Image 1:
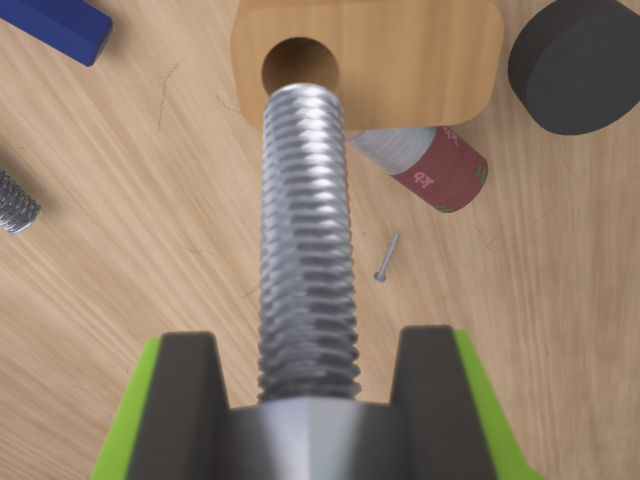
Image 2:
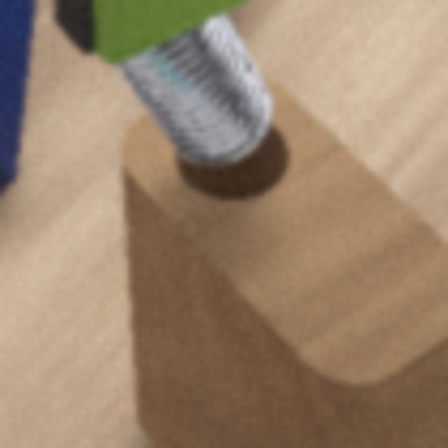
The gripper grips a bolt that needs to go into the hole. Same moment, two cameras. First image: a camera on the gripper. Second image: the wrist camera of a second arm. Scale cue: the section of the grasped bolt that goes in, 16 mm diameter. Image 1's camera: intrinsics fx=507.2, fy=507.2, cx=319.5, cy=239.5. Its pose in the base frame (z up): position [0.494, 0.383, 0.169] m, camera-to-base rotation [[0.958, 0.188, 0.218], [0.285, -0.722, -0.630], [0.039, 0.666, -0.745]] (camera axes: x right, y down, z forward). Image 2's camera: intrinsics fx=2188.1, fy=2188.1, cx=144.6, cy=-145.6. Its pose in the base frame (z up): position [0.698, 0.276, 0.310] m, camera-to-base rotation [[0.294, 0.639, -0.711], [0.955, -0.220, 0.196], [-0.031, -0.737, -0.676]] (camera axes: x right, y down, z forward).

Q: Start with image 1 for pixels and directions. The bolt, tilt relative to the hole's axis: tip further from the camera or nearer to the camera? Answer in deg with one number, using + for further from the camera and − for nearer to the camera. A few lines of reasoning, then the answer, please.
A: Tip at (303, 110)
50 mm back along its center line: (308, 360)
If it were straight, that would be at (309, 300)
The difference has a component of 77.7 px further from the camera
At about 4.49 px/mm, that's 77.7 / 4.49 = 17.3 mm
Its rear end leans asin(17.3 / 50) = 20° that way, so its tip points nearer to the camera
Final answer: -20

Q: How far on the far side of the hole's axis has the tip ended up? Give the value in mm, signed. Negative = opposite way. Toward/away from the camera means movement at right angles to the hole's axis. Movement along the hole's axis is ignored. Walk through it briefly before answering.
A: Image 1: tip at (303, 110), hole at (300, 76)
Image 2: tip at (219, 117), hole at (232, 155)
Let g be the gap along the axis, d the offset away from image 1's camera, and s the offset to the right in image 1
s ≈ 0.4 mm
In image 1 it looks 6.4 mm out along the axis: 0.4 g + 0.91 d = 6.4
In image 2 it looks 5.3 mm out along the axis: 0.64 g - 0.44 d - 0.63 s = 5.3
Solving: g = 10.4 mm, d = 2.5 mm
Final answer: 2.5
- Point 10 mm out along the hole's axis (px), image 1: (300, 98)
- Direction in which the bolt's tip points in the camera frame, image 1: [-0.03, -0.88, 0.47]
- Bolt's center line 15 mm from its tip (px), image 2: (186, 65)
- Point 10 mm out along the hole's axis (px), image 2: (232, 109)
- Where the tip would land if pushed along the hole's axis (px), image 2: (220, 165)
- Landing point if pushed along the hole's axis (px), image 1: (302, 87)

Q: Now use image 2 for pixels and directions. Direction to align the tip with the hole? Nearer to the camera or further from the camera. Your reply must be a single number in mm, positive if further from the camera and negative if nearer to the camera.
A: 1.7

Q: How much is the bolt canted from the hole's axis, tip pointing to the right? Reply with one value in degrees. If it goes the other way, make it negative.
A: 17
